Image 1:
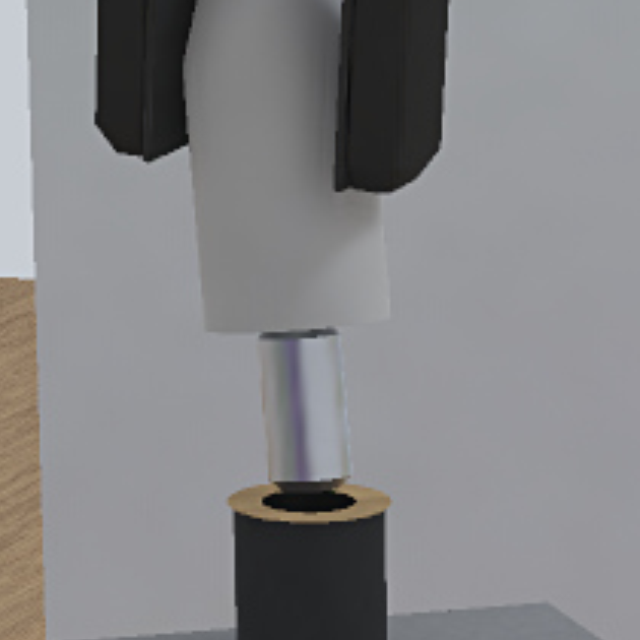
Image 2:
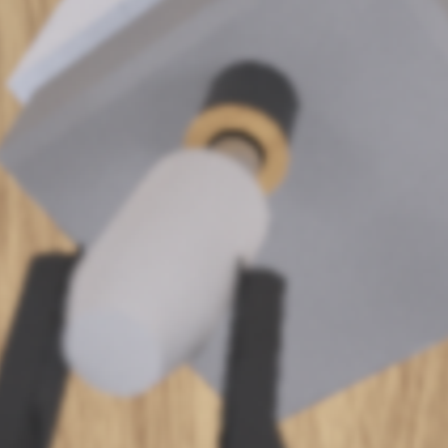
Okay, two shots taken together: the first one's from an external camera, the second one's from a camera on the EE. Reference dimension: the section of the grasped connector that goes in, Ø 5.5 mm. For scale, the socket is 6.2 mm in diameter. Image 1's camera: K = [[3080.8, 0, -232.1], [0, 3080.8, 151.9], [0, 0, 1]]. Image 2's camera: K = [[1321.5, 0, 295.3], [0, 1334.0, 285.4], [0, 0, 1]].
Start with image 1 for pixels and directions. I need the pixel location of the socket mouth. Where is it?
(308, 501)
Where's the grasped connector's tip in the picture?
(311, 488)
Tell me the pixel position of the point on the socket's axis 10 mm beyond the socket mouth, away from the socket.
(306, 353)
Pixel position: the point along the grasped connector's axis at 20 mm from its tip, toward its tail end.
(285, 188)
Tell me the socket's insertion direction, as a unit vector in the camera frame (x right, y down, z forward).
[0.04, 0.99, 0.14]
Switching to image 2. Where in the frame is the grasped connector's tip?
(236, 160)
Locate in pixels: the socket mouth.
(235, 154)
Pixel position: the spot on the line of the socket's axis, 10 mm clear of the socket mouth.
(217, 208)
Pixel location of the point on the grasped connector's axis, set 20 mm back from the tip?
(174, 256)
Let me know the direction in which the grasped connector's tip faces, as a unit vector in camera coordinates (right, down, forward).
[0.23, -0.50, 0.84]
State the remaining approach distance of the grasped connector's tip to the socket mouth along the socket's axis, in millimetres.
0.9 mm
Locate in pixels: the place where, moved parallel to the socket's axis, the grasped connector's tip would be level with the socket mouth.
(237, 155)
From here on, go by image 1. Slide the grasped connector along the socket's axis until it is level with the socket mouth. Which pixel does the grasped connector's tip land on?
(311, 502)
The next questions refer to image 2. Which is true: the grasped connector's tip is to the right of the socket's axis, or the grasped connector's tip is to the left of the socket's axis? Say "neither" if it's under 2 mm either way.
neither
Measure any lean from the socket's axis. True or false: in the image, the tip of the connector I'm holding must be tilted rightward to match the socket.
False
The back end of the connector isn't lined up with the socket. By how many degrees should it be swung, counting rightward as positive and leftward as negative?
+7.0°
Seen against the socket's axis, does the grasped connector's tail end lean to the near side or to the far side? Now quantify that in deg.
3.1° to the near side
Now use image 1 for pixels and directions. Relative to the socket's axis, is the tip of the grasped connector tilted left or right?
right
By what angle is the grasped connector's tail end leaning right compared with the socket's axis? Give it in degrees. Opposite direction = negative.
-3.7
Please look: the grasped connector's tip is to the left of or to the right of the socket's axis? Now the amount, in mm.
0.2 mm right
